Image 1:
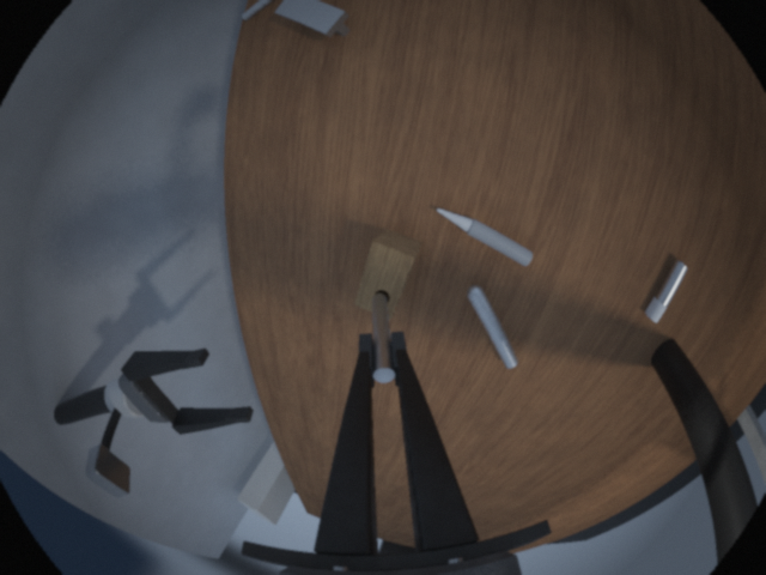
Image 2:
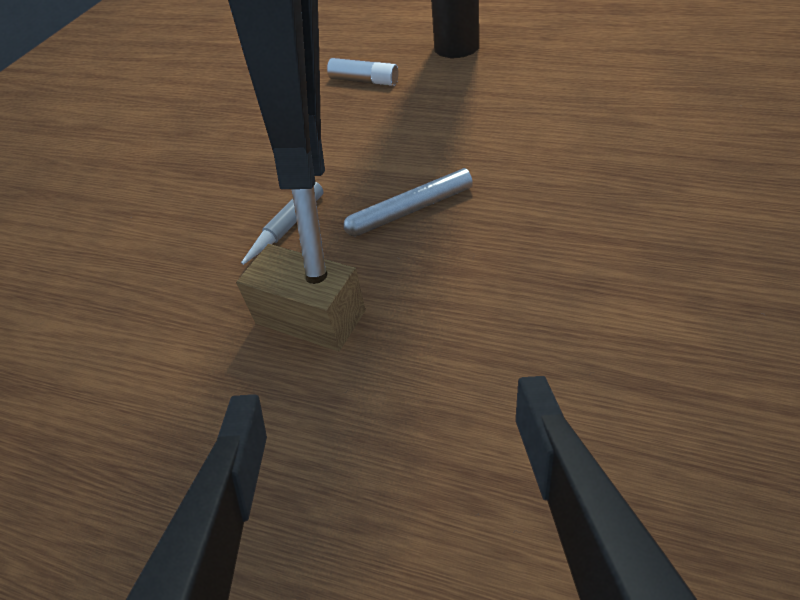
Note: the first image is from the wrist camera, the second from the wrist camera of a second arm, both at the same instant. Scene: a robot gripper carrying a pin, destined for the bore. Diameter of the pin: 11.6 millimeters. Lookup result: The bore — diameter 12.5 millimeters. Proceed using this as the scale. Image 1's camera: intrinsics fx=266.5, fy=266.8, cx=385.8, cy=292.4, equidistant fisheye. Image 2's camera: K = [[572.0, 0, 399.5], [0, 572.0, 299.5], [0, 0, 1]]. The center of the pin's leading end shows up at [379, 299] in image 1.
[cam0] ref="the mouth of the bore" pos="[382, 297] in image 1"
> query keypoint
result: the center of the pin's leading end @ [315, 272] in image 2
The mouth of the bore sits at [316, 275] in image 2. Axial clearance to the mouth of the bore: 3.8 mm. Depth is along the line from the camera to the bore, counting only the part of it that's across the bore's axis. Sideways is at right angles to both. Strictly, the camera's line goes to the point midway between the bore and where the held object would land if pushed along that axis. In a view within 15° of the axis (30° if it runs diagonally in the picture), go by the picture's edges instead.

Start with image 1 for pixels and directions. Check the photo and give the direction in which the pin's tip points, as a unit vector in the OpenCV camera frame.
[-0.05, -0.47, 0.88]
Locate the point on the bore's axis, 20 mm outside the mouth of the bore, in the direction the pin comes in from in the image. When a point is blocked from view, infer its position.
[374, 309]
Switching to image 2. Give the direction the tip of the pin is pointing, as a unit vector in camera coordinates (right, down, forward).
[0.06, 0.86, 0.51]
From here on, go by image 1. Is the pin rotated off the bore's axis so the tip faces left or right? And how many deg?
Left, 16°
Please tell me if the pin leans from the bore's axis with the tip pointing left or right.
Left
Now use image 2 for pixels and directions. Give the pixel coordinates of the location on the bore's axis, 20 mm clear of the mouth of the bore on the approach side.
[308, 249]
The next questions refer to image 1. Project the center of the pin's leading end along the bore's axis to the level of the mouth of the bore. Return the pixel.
[380, 297]
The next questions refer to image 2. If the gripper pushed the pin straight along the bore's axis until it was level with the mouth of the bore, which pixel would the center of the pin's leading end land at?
[317, 276]
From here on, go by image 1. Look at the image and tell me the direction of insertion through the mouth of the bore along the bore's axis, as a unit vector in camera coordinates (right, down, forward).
[0.27, -0.46, 0.85]
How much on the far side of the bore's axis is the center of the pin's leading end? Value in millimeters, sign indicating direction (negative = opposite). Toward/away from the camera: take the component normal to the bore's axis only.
1.3
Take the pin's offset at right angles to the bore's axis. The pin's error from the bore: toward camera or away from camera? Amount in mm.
Away from camera, 1.3 mm.
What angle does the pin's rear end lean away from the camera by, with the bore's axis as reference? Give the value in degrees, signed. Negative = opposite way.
-9
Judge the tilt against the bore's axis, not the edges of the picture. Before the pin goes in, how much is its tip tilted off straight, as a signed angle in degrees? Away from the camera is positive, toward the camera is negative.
+9°
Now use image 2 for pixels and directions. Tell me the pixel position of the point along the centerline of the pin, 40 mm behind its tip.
[305, 204]
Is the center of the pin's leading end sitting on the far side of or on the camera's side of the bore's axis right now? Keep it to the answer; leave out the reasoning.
Camera's side
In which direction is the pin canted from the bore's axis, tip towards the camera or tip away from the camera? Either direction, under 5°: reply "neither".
Towards
